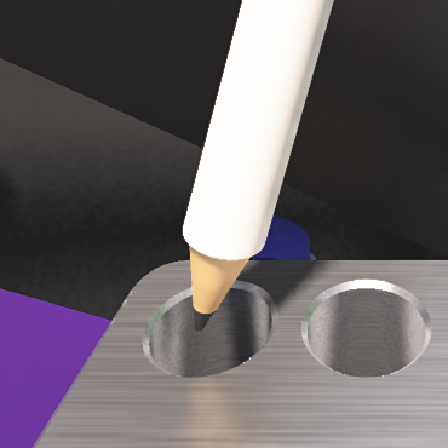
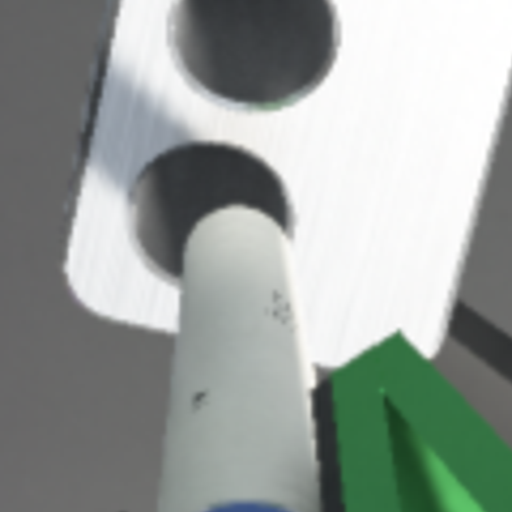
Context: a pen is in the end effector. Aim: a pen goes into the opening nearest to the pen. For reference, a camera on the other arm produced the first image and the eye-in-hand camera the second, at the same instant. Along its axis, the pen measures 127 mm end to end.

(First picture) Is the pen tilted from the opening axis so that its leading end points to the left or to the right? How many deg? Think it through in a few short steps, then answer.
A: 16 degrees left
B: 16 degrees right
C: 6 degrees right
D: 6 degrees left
Leading end at [199, 328]
30 mm back along its center line: [259, 106]
If it were straight, that would be at [186, 101]
The difference has a component of 72.9 px to the right
At about 8.7 px/mm, that's 72.9 / 8.7 = 8.4 mm
Its rear end leans asin(8.4 / 30) = 16° that way, so its leading end points to the left
Answer: A
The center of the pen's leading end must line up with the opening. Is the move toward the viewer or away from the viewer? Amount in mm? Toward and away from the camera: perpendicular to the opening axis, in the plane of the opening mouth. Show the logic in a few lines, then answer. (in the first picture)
The first picture: leading end at [199, 328], opening at [212, 322]
The second picture: leading end at [237, 239], opening at [209, 218]
Let g be the gap along the axis, d the offset away from the first picture's camera, and s the offset to the right in the first picture
s ≈ -1.7 mm
In the first picture it looks -0.3 mm out along the axis: 0.78 g + 0.62 d + 0.01 s = -0.3
In the second picture it looks 2.8 mm across the axis (right is positive): -0.99 d - 0.14 s = 2.8
Solving: g = 1.7 mm, d = -2.6 mm
Answer: away, 2.6 mm
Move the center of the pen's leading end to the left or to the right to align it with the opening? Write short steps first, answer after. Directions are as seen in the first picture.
Leading end at [199, 328], opening at [212, 322]
Gap along the axis ≈ 1.7 mm
Pushed straight in, it lands at [199, 340]
Its miss has a component of 13.6 px to the left
Scale that way ≈ 8.21 px/mm
Offset = 13.6 / 8.21 = 1.7 mm
Answer: right
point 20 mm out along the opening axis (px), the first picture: [204, 182]
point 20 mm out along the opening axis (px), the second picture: [207, 310]
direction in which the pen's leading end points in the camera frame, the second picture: [0.12, 0.02, 0.99]
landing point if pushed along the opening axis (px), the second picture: [237, 231]
